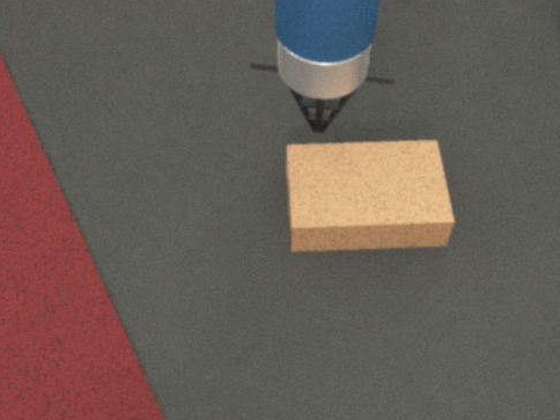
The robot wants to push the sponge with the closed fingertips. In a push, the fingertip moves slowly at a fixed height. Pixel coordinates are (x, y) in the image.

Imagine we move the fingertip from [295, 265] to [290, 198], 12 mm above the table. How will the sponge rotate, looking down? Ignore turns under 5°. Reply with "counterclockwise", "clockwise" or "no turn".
clockwise
